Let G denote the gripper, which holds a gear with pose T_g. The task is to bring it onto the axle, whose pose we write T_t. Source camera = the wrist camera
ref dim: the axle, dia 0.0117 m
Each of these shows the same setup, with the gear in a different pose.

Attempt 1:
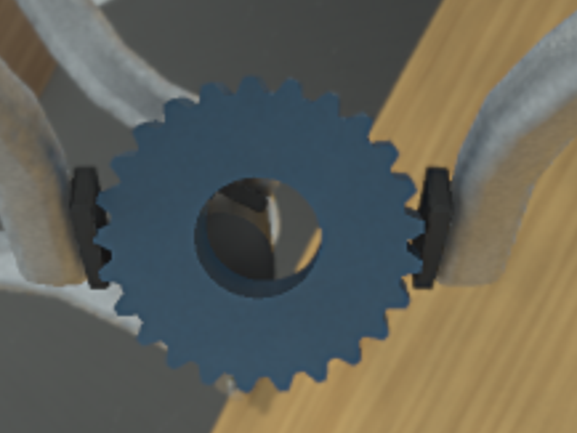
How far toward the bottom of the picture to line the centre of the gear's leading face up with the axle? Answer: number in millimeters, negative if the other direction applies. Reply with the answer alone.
4.6
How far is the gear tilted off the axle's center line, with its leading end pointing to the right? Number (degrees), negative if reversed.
4
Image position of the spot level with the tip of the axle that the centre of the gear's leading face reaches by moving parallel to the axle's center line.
(263, 224)

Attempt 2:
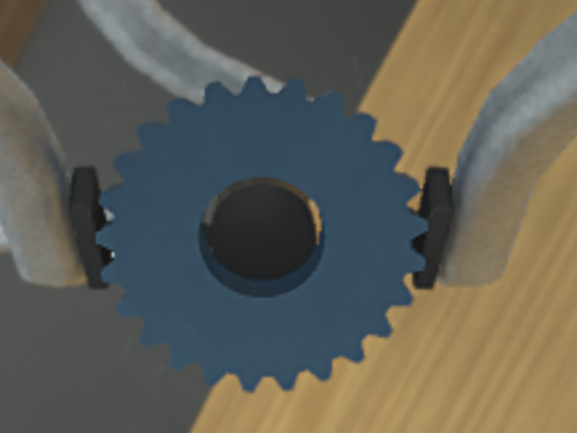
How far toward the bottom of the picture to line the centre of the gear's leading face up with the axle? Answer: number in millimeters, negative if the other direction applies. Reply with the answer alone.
2.1
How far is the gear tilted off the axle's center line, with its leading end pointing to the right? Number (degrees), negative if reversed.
0
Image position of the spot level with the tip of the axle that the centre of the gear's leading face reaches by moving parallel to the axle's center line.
(261, 217)

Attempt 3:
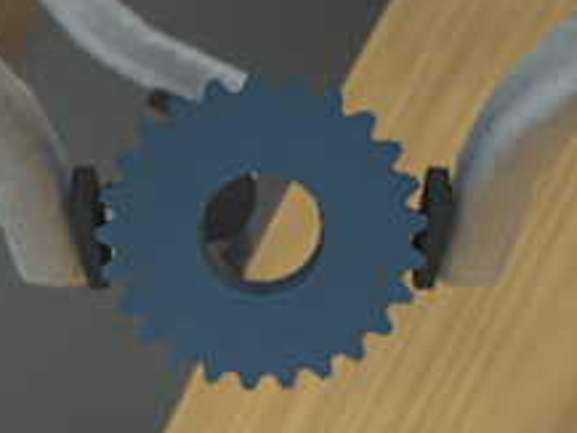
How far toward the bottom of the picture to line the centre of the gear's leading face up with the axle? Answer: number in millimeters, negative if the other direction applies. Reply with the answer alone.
-2.3
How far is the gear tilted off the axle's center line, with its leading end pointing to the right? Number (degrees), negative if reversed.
2
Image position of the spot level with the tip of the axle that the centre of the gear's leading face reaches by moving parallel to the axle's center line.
(258, 214)

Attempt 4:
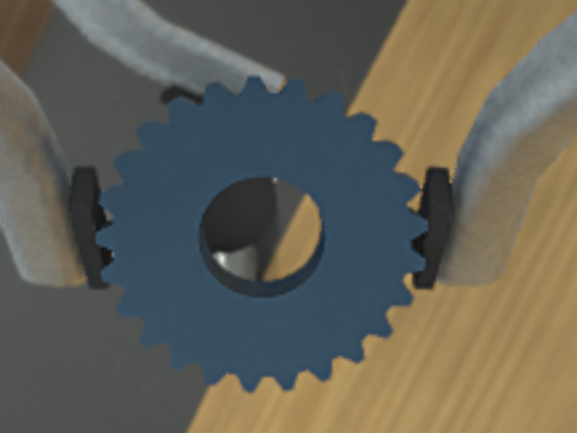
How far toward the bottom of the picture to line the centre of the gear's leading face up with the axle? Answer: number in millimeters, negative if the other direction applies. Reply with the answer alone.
-2.1
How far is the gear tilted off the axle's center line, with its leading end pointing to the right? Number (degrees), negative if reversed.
0
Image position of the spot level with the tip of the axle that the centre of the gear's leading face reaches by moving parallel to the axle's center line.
(261, 221)

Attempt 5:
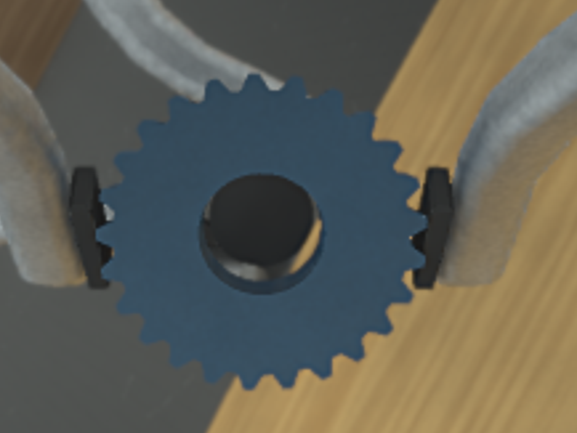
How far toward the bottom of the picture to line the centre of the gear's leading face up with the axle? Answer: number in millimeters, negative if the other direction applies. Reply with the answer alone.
0.0
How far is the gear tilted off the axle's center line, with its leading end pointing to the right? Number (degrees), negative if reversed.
0
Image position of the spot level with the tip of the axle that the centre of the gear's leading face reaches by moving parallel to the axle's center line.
(261, 216)

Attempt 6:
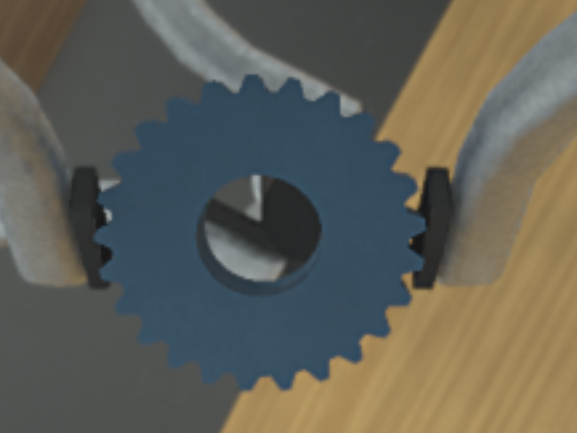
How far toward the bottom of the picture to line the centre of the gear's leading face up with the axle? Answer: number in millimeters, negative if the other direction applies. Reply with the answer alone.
0.1
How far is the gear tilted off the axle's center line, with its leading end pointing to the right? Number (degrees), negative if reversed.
2
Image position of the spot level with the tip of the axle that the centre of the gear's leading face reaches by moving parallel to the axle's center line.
(262, 212)

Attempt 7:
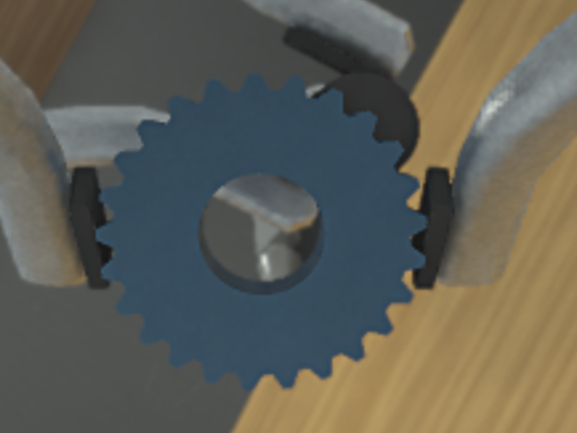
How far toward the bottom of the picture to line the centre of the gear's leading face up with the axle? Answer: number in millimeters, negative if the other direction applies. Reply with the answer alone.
-10.6
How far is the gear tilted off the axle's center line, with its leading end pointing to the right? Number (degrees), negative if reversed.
0
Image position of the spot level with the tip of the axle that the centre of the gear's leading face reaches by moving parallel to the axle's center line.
(261, 224)

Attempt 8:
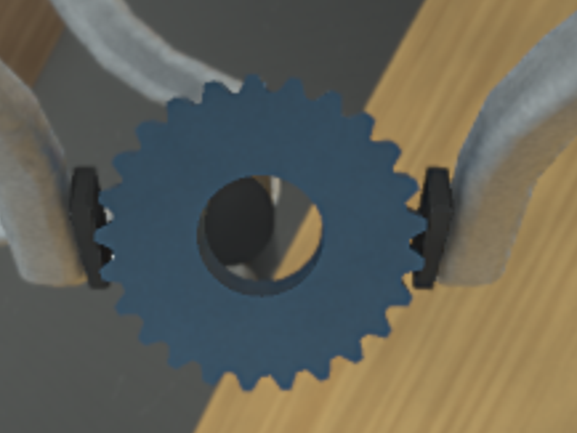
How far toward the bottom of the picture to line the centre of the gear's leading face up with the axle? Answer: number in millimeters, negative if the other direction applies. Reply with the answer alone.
0.5
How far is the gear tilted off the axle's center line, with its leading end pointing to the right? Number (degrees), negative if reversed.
2
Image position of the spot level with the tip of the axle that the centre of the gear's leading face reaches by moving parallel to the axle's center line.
(262, 214)
